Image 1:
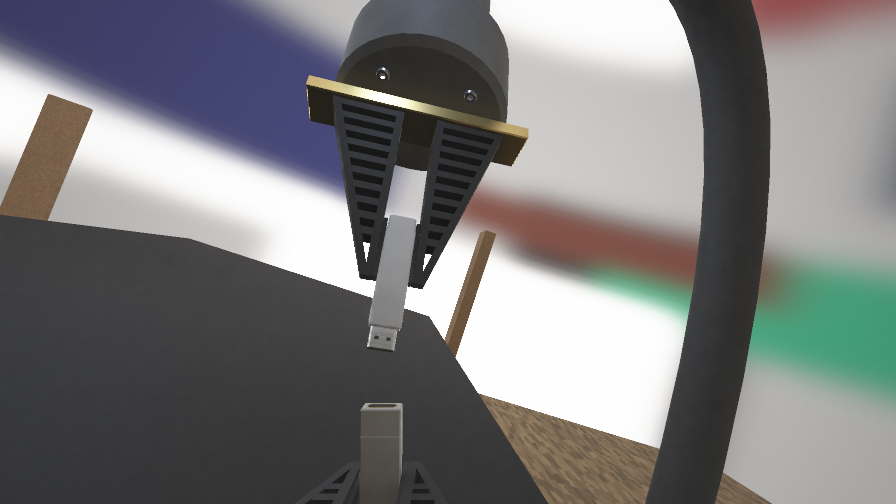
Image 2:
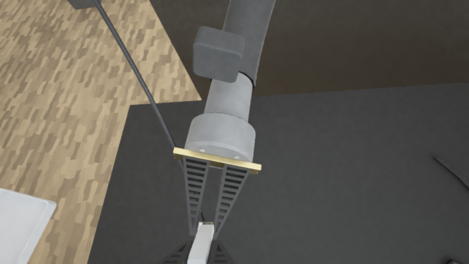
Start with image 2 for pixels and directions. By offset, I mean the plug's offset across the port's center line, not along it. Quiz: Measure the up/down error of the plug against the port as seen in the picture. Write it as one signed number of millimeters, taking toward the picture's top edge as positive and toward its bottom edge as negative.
+3.3 mm

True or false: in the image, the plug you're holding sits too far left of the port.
False

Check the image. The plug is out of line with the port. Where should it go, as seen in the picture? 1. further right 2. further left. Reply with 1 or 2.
2

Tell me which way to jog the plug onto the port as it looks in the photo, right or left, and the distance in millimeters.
Left, 0.7 millimeters

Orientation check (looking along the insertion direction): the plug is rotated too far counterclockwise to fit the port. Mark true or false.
True

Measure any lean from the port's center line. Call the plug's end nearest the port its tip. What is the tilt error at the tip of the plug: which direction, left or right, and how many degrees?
Right, 9°

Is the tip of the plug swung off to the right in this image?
Yes.

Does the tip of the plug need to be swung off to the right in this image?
No.

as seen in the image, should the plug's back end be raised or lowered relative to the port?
it should be raised.

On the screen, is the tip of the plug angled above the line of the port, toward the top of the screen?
Yes
